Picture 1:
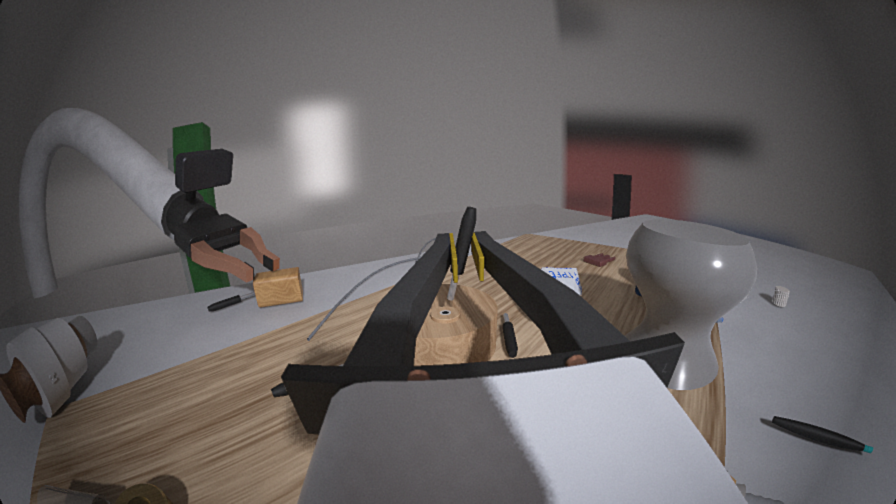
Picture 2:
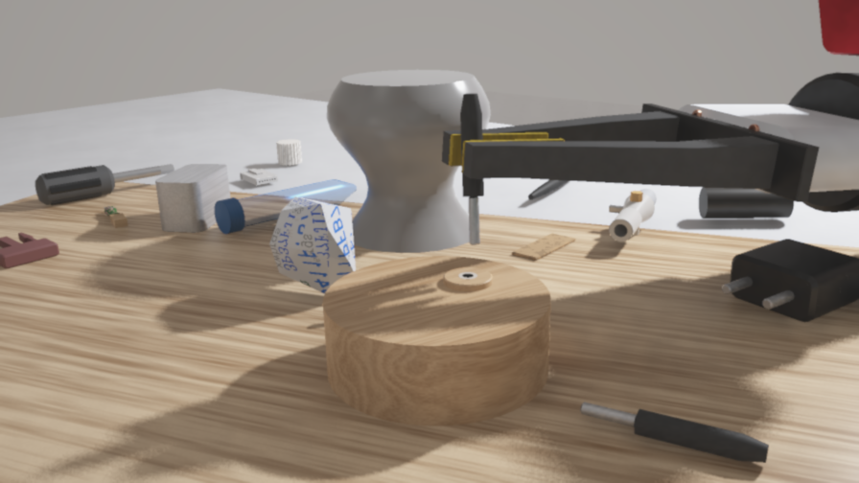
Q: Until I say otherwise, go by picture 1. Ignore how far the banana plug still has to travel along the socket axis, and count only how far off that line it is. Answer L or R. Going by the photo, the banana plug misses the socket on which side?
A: R
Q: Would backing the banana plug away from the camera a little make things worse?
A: No
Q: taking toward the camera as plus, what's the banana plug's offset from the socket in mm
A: +4.1 mm
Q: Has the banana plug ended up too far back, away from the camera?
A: No
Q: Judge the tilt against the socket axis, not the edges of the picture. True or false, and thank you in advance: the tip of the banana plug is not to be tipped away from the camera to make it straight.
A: True
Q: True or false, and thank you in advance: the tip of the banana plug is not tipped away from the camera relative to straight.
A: False
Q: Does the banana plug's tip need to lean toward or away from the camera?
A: It needs to lean toward the camera.
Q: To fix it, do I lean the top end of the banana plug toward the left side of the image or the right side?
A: Left side
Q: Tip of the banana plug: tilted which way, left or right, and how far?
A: 13° to the left
